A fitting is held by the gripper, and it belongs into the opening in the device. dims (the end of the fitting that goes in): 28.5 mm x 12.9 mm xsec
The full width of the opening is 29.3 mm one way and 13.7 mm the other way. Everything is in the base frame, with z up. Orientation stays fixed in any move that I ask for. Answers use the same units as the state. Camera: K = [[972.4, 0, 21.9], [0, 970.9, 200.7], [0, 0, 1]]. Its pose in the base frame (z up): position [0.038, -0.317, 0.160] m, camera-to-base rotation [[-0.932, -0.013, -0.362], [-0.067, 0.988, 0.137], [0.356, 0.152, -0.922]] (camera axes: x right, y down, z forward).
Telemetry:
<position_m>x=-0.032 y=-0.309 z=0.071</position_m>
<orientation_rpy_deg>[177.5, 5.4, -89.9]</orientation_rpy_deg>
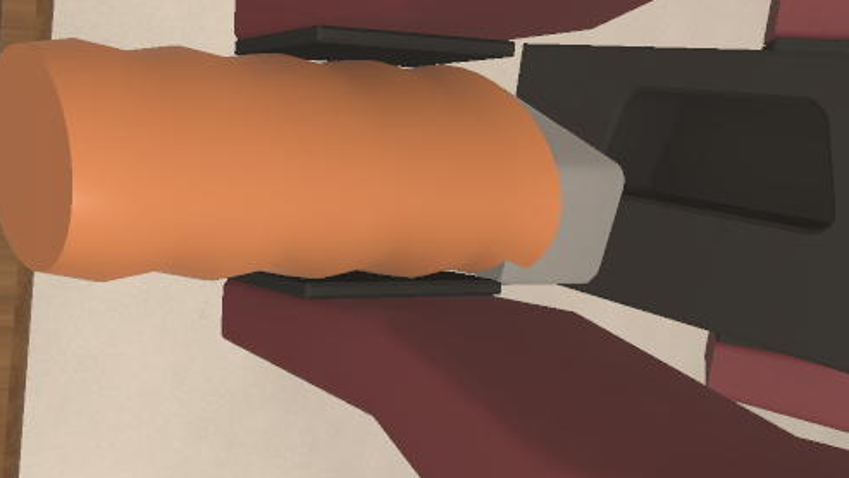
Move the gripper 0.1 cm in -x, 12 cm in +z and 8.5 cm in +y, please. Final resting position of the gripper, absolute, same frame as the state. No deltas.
x=-0.033 y=-0.224 z=0.191
